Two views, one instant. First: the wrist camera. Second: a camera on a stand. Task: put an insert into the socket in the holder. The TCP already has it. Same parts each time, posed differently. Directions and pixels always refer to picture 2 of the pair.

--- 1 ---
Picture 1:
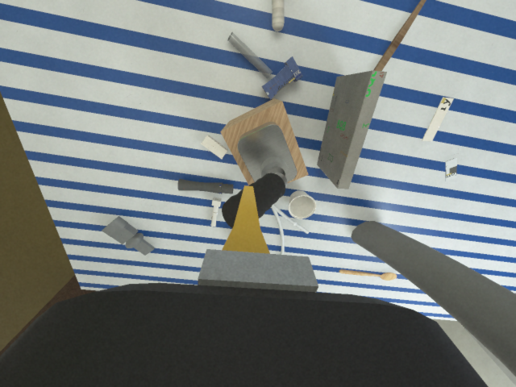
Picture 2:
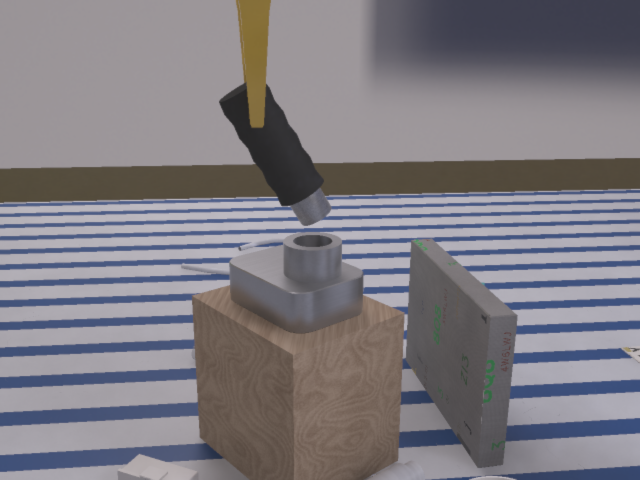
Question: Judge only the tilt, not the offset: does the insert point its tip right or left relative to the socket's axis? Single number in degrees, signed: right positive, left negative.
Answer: 30
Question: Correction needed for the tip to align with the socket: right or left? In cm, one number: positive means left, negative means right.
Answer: 0.21
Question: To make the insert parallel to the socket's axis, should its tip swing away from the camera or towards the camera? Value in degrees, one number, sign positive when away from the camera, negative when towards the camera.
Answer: -5
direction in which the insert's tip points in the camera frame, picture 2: [0.49, 0.80, 0.35]

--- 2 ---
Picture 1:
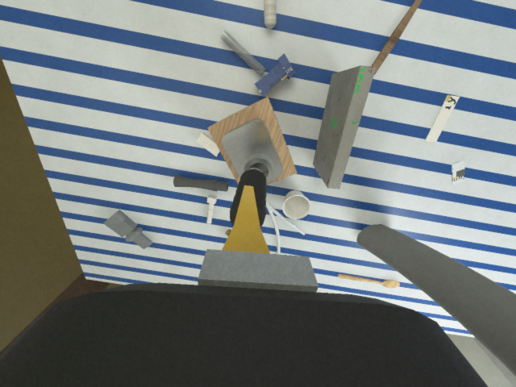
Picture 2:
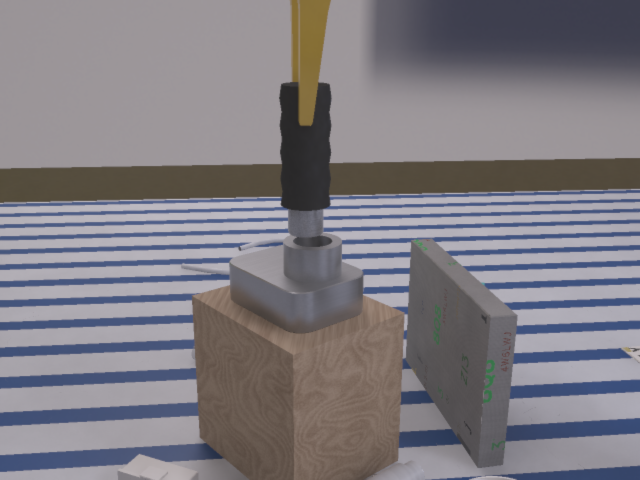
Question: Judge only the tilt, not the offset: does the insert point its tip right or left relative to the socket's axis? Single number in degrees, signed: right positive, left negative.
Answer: 0
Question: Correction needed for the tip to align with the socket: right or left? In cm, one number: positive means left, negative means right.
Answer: -0.35
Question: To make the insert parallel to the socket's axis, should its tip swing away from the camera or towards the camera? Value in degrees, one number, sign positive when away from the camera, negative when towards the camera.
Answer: 0
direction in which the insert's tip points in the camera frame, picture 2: [-0.01, 0.95, 0.31]

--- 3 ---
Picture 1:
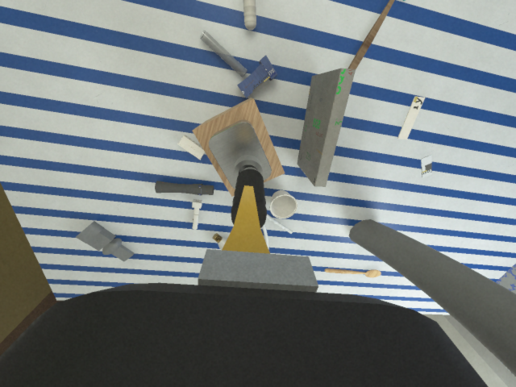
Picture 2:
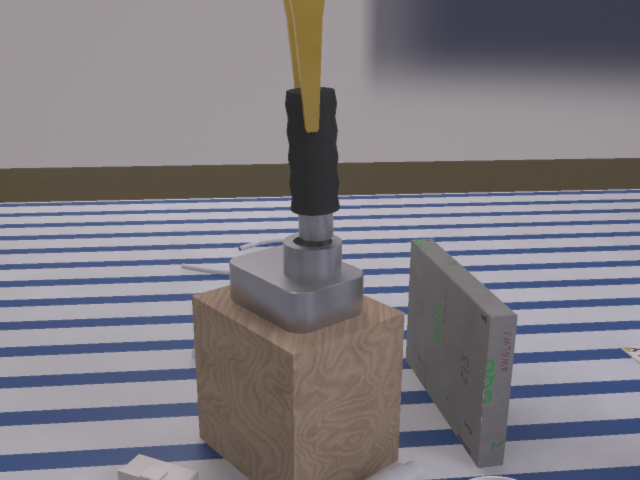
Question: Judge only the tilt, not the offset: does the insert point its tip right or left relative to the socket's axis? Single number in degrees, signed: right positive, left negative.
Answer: 2
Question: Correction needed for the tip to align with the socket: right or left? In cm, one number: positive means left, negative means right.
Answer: 0.19
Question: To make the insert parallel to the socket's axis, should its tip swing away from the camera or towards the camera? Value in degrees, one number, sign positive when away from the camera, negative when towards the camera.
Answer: -1
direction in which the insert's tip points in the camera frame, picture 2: [0.03, 0.94, 0.34]

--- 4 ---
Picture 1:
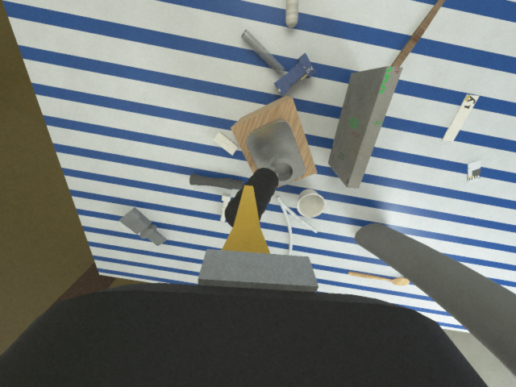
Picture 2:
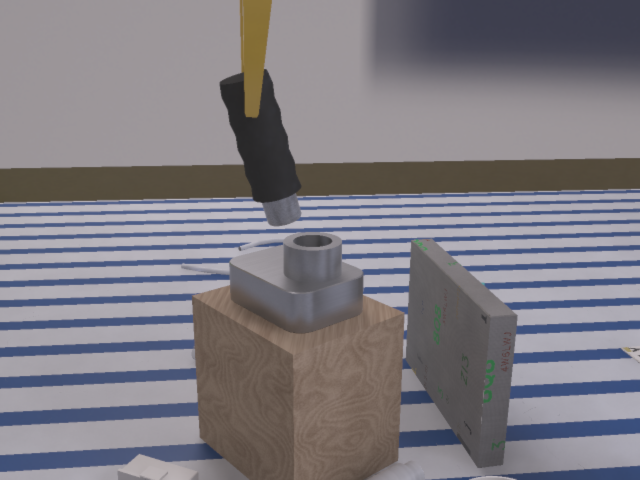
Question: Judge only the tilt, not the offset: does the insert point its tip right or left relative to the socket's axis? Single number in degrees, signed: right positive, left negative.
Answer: 14
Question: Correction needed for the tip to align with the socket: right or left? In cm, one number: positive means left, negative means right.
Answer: -1.41
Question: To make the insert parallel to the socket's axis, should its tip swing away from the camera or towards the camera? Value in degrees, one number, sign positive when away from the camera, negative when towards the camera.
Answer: -5
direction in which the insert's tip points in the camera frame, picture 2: [0.24, 0.89, 0.40]
